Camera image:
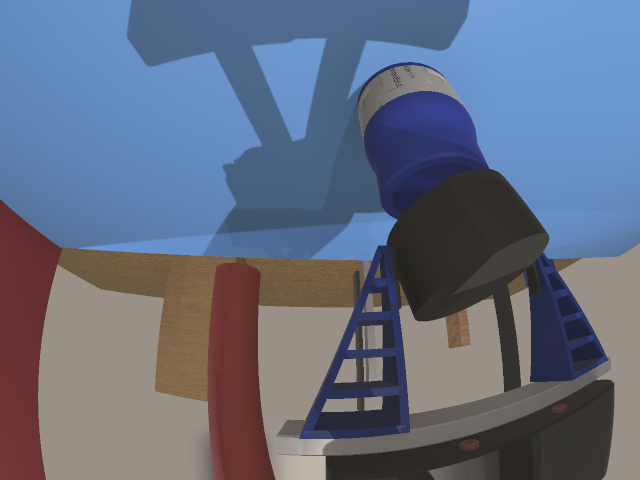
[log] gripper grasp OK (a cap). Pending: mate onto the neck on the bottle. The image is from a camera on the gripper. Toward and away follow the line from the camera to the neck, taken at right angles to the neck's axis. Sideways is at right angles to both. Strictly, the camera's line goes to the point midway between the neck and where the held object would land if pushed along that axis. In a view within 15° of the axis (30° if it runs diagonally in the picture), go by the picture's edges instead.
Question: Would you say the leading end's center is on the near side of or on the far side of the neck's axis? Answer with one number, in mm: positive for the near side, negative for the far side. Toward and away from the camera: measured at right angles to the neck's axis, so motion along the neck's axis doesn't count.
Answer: +3.6
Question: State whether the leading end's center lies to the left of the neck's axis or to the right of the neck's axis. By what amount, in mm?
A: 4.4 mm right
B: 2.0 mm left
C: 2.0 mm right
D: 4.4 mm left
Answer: C
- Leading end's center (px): x=450, y=223
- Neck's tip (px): x=438, y=195
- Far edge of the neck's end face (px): x=445, y=220
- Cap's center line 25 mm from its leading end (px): x=482, y=278
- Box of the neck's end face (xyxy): [383, 156, 489, 224]
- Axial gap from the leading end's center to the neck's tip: 16.1 mm
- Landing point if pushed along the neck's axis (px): x=441, y=190
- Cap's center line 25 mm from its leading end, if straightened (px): x=464, y=286
